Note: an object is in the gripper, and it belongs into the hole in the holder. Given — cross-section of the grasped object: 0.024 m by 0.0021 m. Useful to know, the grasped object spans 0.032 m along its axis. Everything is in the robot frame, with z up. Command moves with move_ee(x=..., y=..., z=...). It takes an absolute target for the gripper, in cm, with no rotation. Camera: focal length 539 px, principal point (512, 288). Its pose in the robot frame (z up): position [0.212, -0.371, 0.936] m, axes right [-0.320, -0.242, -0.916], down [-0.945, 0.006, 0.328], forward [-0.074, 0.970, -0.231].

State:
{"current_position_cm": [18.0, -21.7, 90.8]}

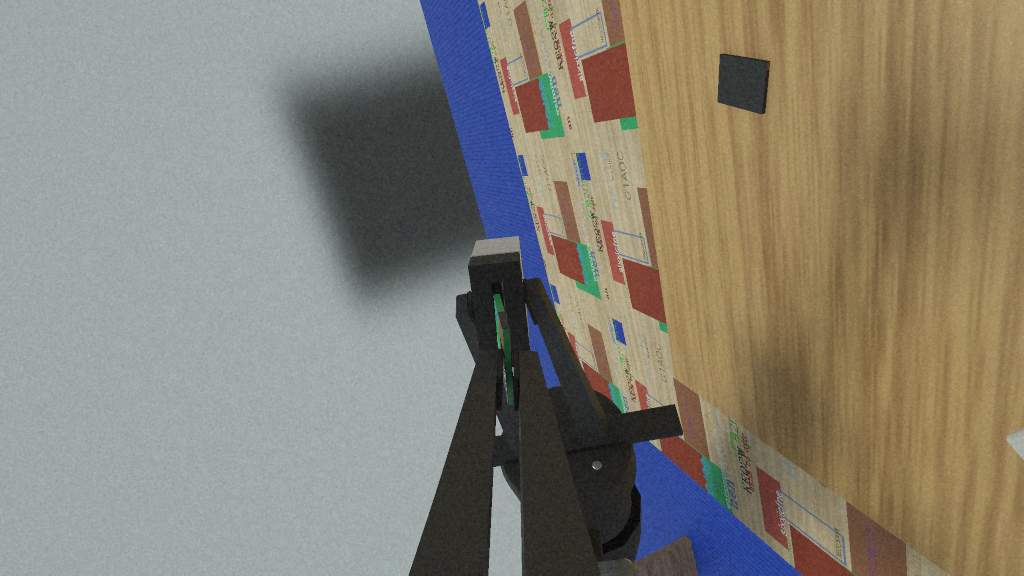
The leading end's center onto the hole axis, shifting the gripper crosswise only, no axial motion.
move_ee(x=18.0, y=-21.7, z=90.8)
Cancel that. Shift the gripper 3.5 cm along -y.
move_ee(x=18.0, y=-25.2, z=90.8)
